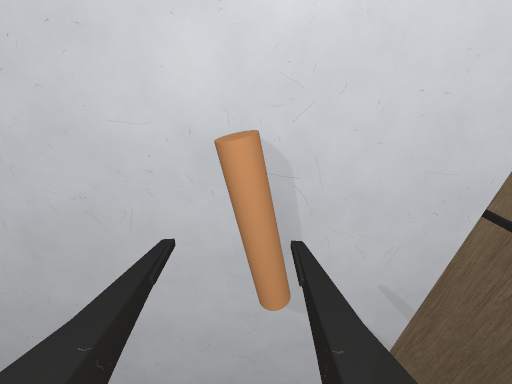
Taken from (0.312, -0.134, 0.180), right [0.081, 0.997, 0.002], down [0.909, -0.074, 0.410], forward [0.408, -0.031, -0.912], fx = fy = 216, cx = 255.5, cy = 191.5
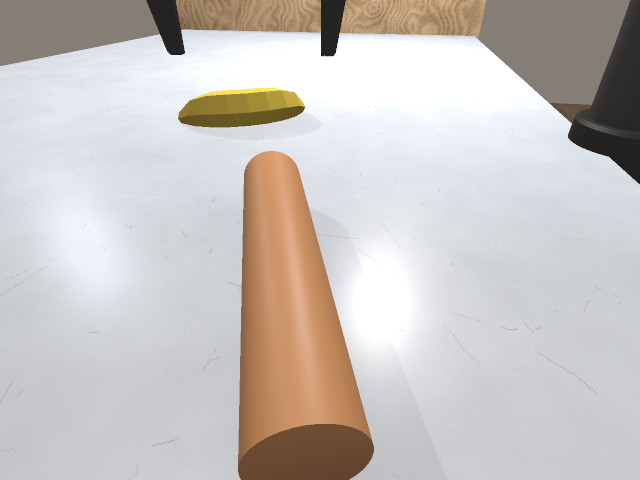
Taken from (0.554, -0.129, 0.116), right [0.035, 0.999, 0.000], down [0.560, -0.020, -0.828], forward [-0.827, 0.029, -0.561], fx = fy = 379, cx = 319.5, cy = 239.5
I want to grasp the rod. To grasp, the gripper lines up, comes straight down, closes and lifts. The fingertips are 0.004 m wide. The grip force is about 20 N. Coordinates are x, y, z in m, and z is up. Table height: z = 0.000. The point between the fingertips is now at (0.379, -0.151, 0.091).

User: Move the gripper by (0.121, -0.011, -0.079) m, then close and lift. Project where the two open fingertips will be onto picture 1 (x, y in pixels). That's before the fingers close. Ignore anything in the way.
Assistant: (217, 289) and (271, 290)

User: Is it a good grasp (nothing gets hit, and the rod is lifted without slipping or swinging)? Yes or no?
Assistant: No
